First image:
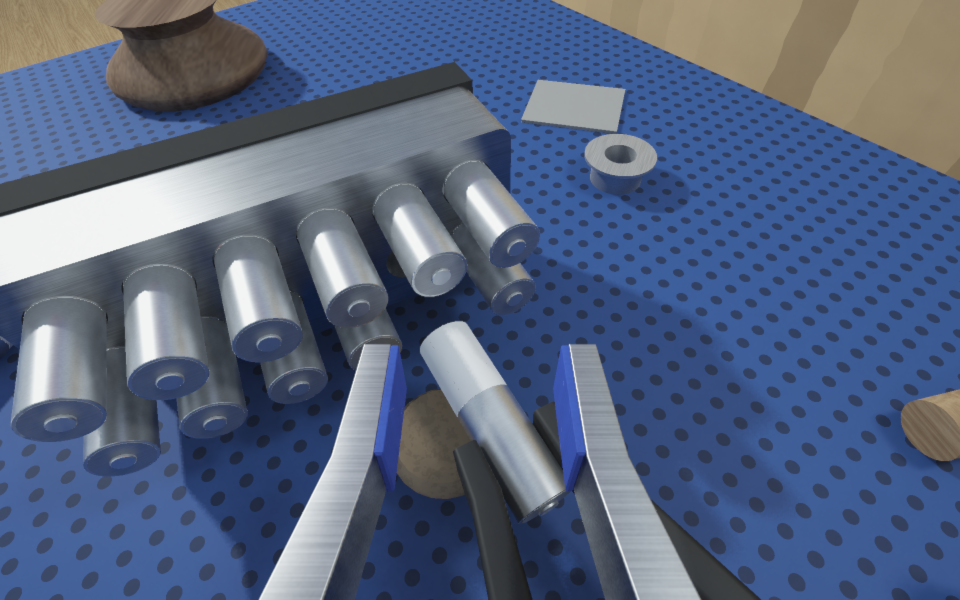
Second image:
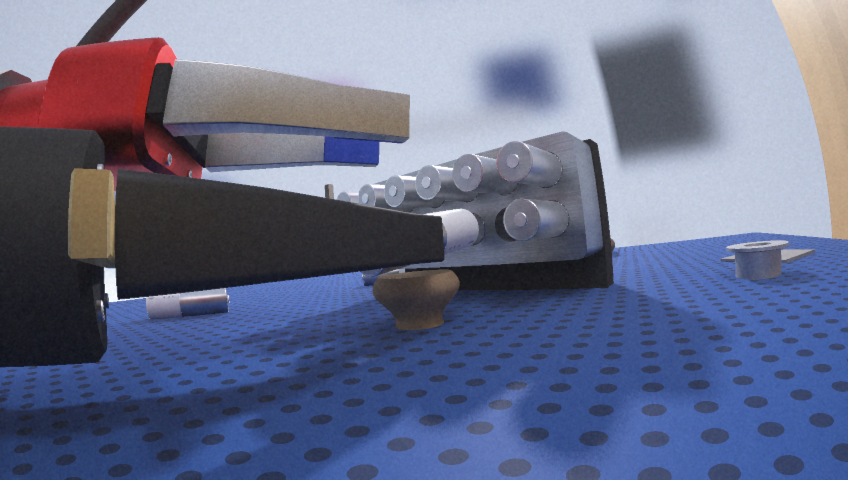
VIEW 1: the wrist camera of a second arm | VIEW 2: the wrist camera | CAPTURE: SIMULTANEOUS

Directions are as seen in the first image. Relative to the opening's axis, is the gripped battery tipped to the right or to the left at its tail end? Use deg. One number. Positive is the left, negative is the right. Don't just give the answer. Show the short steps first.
Tip at (443, 338)
50 mm back along its center line: (513, 451)
If it were straight, that would be at (504, 451)
The difference has a component of 7.3 px to the right
At about 3.03 px/mm, that's 7.3 / 3.03 = 2.4 mm
Its tail end leans asin(2.4 / 50) = 3° that way, so its tip points to the left
So: -3
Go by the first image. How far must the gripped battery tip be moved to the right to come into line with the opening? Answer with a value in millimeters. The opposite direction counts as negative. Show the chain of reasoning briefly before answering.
Tip at (443, 338), opening at (410, 258)
Gap along the axis ≈ 45.4 mm
Pushed straight in, it lands at (402, 262)
Its miss has a component of 8.8 px to the left
Scale that way ≈ 2.29 px/mm
Offset = 8.8 / 2.29 = 3.8 mm
So: +3.8
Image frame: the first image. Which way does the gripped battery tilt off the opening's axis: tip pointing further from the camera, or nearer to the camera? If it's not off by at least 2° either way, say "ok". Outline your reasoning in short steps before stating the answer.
Tip at (443, 338)
50 mm back along its center line: (513, 451)
If it were straight, that would be at (504, 451)
The difference has a component of 5.5 px further from the camera
At about 0.99 px/mm, that's 5.5 / 0.99 = 5.6 mm
Its tail end leans asin(5.6 / 50) = 6° that way, so its tip points nearer to the camera
So: nearer
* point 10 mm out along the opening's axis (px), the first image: (418, 273)
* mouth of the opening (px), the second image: (509, 224)
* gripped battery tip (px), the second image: (462, 228)
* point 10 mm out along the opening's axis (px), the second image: (501, 224)
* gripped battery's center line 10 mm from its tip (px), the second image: (451, 230)
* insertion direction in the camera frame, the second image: [0.69, -0.05, 0.72]
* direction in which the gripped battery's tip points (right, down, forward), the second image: [0.63, -0.14, 0.76]
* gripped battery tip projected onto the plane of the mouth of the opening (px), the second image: (504, 225)
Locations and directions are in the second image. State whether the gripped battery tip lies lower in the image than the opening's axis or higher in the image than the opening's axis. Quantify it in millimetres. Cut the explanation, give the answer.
0.8 mm lower
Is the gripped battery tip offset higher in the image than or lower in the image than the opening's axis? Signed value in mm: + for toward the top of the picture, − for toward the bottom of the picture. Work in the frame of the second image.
-0.8
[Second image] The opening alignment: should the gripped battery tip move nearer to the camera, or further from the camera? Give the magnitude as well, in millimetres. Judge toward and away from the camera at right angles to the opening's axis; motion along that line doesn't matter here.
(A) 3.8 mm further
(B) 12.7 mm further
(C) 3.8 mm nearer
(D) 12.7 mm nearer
C
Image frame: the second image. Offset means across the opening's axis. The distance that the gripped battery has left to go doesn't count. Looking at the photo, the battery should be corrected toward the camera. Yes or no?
Yes
